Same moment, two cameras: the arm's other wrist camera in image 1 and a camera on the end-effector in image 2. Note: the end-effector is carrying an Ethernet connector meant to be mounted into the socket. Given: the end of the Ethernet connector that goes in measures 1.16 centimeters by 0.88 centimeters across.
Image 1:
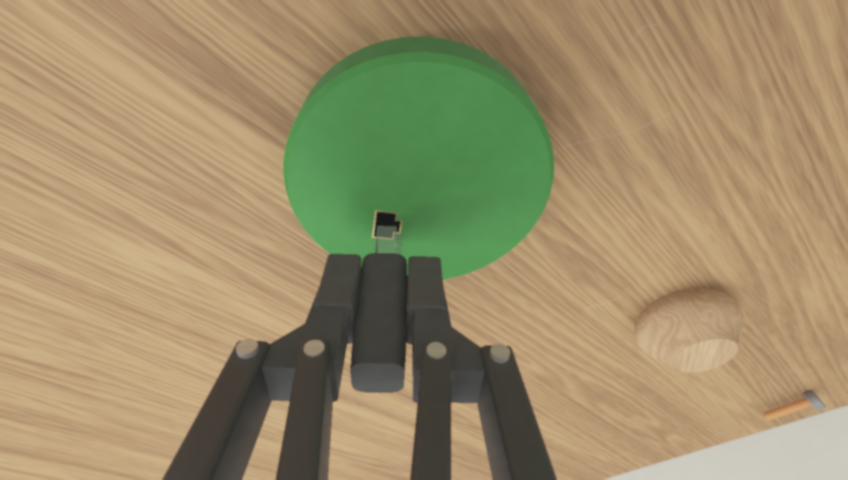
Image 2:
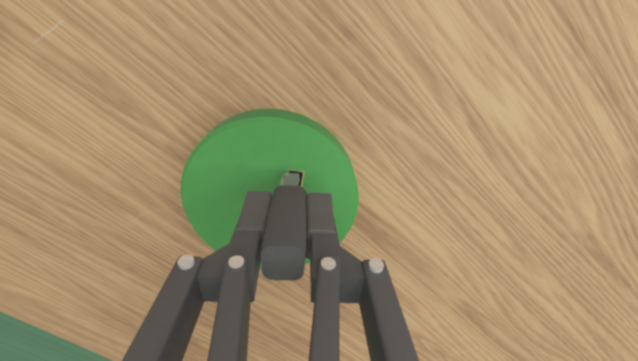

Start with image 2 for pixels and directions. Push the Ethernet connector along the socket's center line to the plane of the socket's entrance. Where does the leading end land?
(292, 178)
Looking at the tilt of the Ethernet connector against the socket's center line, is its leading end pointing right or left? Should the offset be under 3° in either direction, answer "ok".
ok
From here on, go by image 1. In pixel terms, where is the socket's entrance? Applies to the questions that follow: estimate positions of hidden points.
(384, 225)
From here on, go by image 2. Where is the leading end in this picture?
(291, 183)
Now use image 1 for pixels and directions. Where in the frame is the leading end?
(386, 238)
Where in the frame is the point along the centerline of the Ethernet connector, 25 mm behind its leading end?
(383, 291)
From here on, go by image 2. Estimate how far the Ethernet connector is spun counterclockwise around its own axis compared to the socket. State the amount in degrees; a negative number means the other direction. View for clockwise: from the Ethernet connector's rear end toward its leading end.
+7
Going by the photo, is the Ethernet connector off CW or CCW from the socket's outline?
It's off 7° CCW.
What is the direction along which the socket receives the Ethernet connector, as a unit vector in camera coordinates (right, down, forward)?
[-0.03, -0.46, 0.89]
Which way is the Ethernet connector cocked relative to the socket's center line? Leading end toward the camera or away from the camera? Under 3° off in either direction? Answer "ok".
ok
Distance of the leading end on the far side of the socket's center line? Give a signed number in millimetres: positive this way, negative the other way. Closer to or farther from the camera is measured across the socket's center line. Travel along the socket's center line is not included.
-1.6
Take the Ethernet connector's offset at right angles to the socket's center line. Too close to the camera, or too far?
Too close.
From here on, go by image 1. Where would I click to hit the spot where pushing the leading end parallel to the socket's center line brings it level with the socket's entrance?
(387, 228)
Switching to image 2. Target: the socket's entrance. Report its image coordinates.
(294, 181)
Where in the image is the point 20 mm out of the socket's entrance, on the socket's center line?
(292, 203)
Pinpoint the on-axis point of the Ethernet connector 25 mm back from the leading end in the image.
(288, 212)
